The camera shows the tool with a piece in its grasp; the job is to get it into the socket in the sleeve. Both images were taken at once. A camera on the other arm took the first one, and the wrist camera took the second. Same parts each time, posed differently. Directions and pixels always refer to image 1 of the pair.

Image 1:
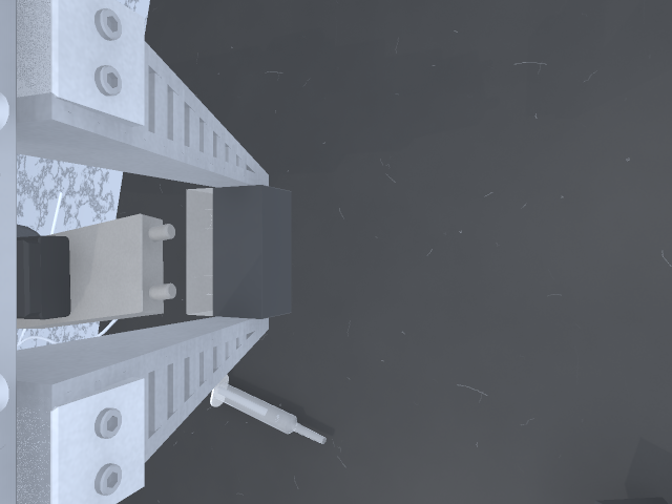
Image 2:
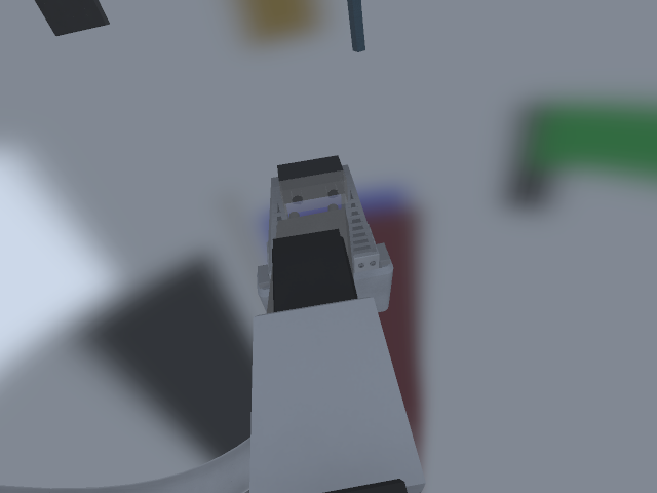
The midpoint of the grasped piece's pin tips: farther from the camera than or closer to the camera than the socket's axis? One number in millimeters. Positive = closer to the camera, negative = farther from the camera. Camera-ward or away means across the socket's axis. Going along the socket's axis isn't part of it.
-5.3

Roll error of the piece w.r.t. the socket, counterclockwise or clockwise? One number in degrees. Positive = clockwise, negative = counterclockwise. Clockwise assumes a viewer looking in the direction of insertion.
-8

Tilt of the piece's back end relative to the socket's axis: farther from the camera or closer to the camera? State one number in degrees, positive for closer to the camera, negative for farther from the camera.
0

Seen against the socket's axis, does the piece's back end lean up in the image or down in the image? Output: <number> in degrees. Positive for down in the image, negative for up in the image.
8

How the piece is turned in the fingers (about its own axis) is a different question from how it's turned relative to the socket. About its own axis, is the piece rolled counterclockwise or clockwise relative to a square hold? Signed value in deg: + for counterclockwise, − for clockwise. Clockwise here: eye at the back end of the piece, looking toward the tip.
8
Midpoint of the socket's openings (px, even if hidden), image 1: (204, 251)
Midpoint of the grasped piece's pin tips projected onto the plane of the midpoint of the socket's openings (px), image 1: (216, 260)
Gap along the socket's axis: 16.6 mm

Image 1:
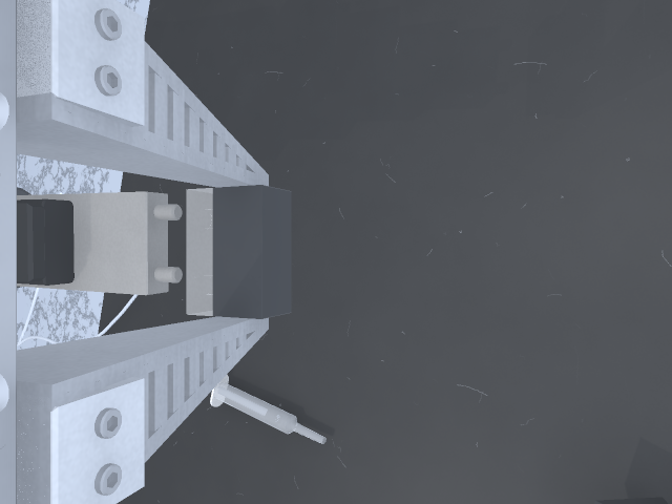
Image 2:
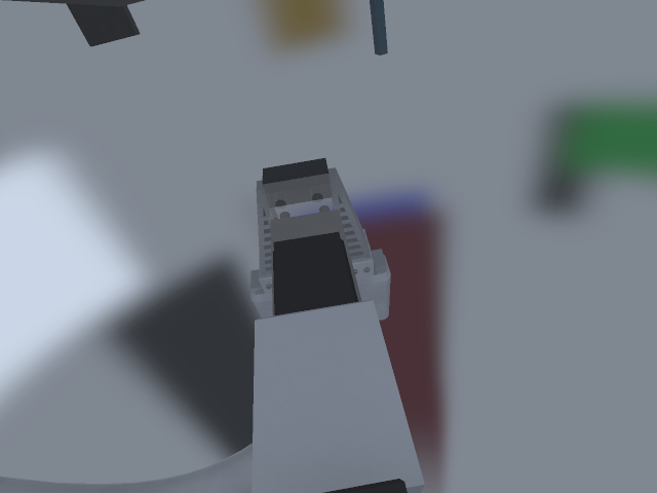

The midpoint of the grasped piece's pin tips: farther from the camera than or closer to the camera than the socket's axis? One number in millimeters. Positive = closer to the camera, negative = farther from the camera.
-2.2

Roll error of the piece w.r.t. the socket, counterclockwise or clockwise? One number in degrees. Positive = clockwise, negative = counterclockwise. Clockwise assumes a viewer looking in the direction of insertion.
2

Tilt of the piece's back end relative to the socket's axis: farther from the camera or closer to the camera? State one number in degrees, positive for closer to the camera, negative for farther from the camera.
1

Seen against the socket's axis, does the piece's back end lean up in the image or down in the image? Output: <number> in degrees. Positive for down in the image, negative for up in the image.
-1

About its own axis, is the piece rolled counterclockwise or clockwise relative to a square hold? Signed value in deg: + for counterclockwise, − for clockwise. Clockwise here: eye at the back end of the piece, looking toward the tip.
0
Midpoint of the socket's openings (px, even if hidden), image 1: (204, 251)
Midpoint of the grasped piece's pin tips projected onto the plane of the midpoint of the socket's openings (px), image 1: (209, 243)
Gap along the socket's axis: 11.4 mm

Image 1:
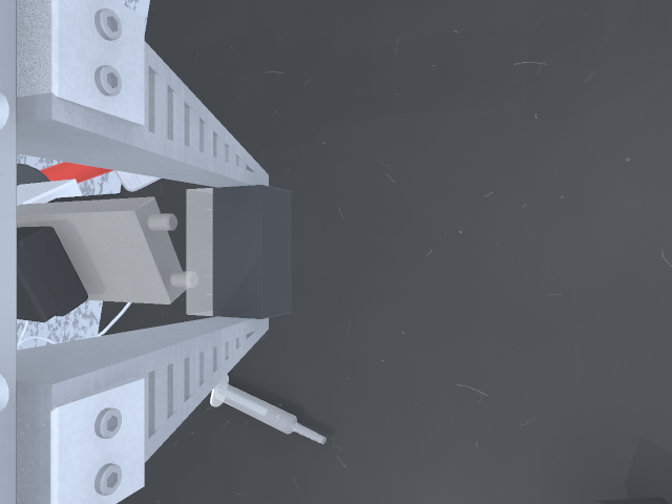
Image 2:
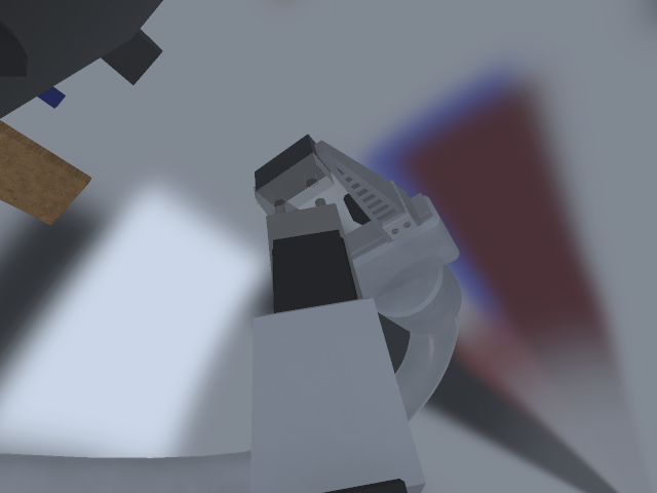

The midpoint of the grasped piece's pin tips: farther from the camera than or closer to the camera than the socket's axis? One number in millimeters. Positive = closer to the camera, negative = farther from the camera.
2.1

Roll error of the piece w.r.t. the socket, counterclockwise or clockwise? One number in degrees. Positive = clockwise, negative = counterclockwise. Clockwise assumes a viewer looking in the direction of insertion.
29

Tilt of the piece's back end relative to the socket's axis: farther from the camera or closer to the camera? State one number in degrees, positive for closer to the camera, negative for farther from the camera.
0

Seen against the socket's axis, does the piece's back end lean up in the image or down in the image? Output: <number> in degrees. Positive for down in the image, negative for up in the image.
0

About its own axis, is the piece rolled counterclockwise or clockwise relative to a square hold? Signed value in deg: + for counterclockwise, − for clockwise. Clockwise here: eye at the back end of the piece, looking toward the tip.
0
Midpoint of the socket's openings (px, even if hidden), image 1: (204, 251)
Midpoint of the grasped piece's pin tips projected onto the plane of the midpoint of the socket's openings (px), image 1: (199, 251)
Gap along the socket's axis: 5.6 mm

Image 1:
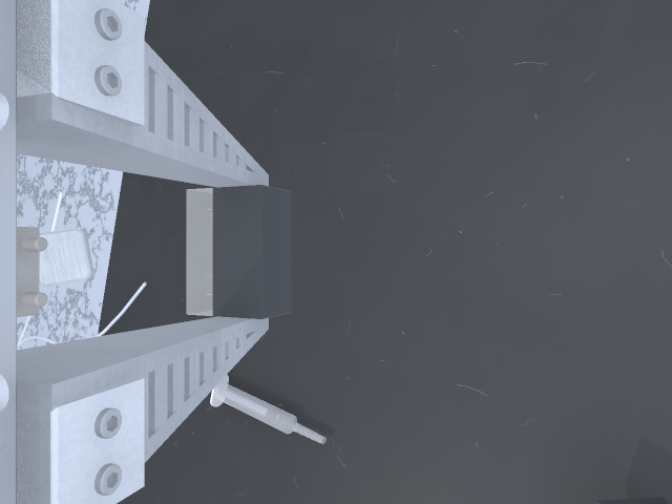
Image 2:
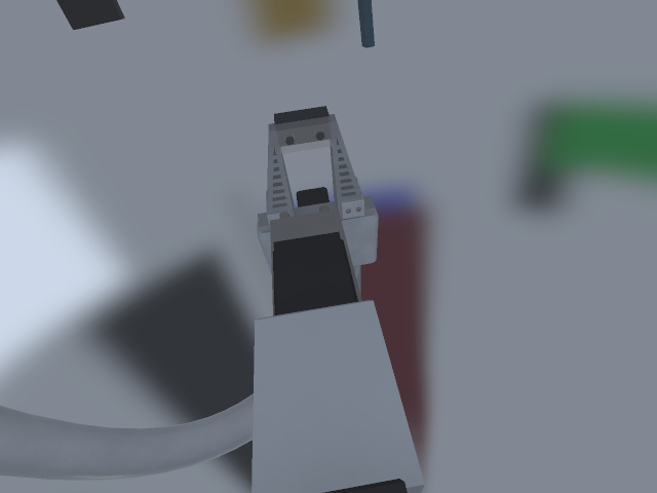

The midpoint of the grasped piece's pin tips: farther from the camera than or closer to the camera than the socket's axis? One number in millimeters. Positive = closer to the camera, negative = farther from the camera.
0.2

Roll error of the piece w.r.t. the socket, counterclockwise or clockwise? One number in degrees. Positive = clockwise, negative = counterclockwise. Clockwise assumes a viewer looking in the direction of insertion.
0

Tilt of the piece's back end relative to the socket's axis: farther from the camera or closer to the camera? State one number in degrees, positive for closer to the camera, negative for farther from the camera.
0

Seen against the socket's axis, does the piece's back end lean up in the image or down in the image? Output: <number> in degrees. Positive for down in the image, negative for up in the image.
0

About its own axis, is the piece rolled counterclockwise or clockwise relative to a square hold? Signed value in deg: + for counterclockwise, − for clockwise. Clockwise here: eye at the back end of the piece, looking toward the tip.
0
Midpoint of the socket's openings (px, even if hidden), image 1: (204, 251)
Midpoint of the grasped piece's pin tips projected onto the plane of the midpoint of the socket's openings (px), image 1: (203, 275)
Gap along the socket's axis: 67.2 mm

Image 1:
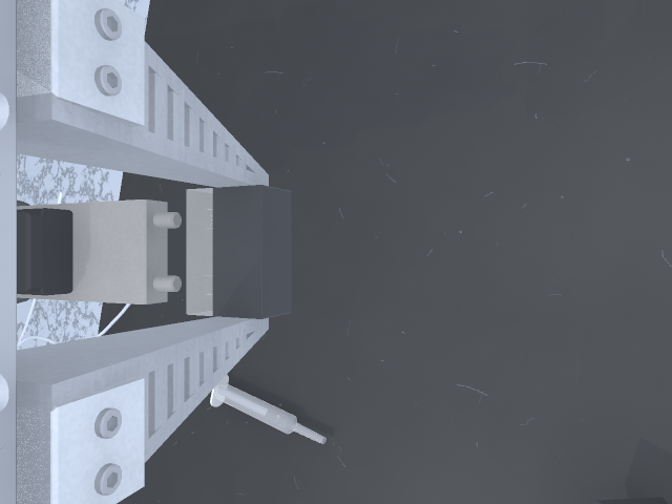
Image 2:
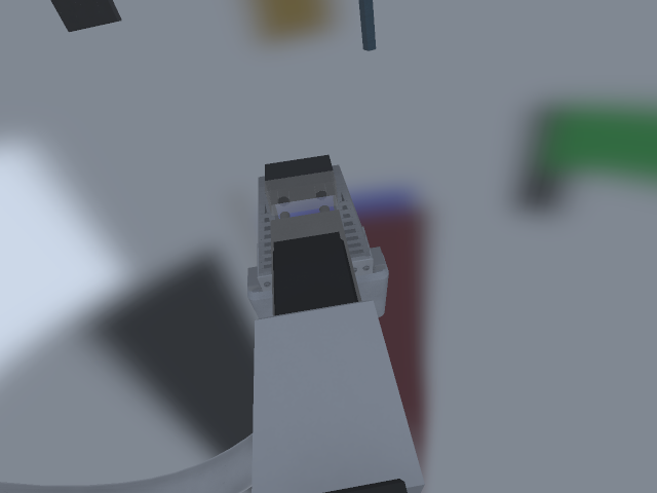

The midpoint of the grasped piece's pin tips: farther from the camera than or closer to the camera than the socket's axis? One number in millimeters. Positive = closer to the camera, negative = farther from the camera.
0.0

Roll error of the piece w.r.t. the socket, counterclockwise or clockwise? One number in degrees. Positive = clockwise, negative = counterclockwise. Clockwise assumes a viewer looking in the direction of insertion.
0

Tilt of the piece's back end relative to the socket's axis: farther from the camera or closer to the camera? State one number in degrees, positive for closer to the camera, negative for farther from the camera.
0

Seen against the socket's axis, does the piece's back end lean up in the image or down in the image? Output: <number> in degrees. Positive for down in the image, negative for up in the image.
0

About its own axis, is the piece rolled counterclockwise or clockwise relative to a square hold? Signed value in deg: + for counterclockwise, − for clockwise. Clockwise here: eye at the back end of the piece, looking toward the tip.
0
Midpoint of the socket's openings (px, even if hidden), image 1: (204, 251)
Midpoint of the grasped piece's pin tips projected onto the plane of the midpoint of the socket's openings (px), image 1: (204, 251)
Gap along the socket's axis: 9.8 mm
